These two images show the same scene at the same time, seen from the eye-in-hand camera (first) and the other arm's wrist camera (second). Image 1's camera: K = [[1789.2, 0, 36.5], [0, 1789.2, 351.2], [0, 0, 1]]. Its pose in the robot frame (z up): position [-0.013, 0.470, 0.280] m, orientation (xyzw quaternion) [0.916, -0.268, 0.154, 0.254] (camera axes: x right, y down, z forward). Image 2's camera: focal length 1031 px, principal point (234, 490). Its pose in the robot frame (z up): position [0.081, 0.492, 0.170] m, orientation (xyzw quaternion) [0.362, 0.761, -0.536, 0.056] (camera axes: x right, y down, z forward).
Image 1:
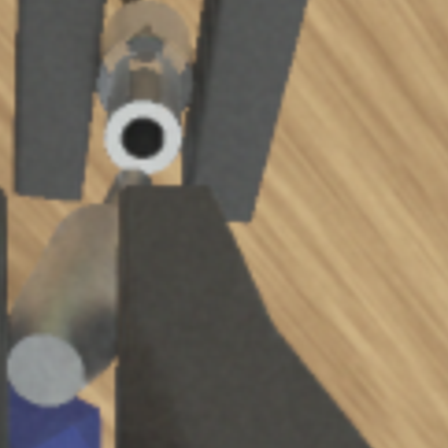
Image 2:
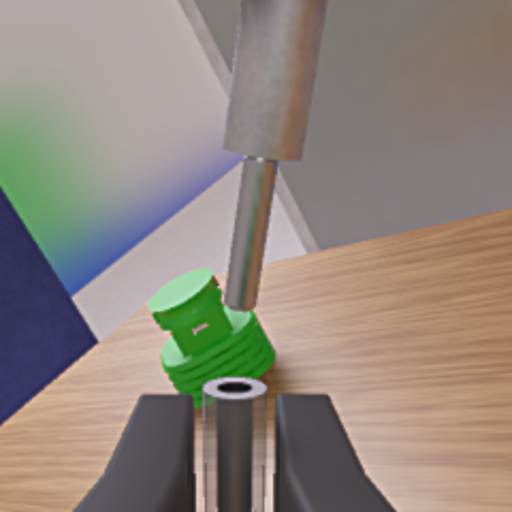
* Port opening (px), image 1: (143, 138)
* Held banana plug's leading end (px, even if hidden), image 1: (134, 185)
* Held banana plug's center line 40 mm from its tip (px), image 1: (52, 355)
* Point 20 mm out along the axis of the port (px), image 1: (140, 206)
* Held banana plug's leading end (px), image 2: (239, 308)
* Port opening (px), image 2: (234, 388)
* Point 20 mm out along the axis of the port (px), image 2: (234, 222)
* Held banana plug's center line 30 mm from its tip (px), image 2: (279, 38)
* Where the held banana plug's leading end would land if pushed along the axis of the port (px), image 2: (239, 383)
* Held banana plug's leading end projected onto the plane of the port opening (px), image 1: (135, 154)

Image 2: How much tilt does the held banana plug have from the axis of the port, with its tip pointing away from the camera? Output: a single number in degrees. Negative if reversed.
-1

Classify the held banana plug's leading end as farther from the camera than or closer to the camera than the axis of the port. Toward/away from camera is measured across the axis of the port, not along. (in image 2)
Farther
